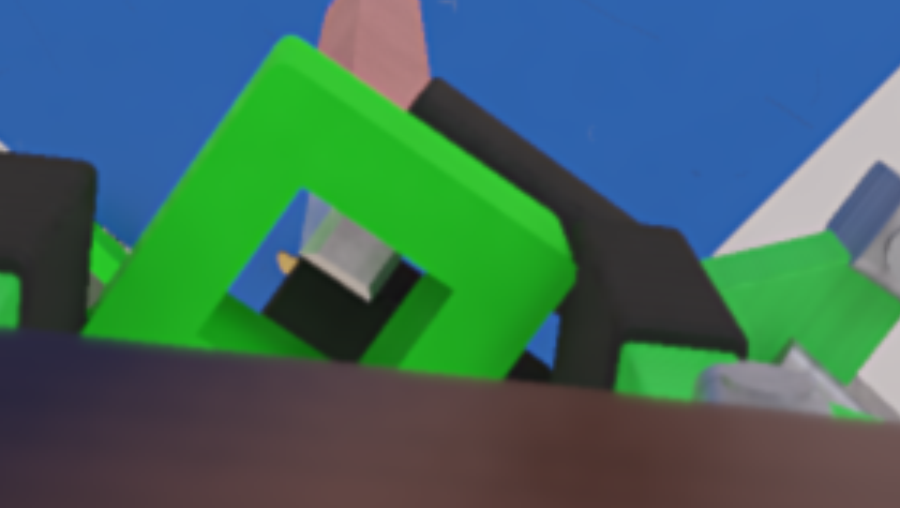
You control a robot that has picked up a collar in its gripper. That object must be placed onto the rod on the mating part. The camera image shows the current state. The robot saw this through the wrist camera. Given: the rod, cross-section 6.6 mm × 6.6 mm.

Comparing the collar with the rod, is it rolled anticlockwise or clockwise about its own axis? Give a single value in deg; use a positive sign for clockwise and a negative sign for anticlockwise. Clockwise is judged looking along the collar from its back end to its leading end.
0
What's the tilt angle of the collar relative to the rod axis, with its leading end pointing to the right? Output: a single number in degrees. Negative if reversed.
0
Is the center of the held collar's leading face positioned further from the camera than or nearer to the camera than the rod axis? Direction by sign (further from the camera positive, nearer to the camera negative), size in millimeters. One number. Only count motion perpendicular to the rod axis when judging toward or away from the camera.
1.2
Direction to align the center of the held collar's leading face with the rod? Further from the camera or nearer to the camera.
Nearer
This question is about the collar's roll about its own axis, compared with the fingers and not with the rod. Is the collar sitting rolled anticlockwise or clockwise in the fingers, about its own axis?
Clockwise
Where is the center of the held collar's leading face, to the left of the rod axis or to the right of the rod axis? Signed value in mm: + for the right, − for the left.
-2.1
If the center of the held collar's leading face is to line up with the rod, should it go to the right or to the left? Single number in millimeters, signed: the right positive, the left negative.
2.1
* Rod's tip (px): (359,246)
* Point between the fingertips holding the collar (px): (327,295)
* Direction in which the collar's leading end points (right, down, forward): [-0.05, -0.20, 0.98]
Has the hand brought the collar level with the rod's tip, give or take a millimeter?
Yes
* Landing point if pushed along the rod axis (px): (330,260)
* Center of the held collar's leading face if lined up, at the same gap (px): (359,248)
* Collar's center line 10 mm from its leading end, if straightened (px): (325,301)
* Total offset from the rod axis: 2.5 mm
